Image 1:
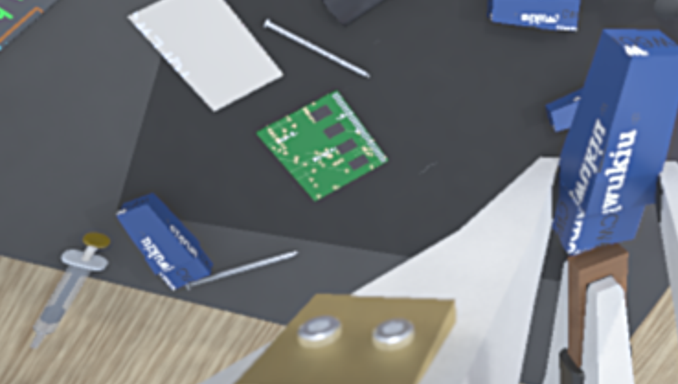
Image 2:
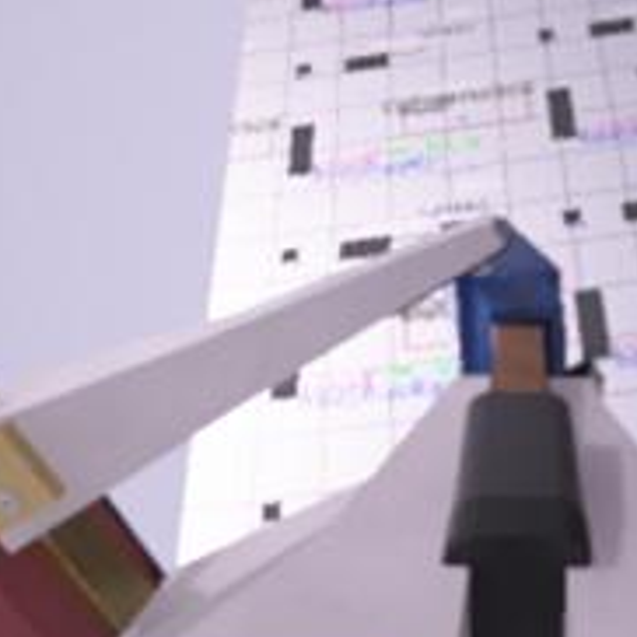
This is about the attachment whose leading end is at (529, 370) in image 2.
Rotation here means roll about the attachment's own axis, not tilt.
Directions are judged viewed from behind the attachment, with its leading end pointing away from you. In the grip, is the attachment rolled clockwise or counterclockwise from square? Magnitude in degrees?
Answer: Counterclockwise, 30°
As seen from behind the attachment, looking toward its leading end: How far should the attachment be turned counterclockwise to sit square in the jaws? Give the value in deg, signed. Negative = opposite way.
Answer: -30
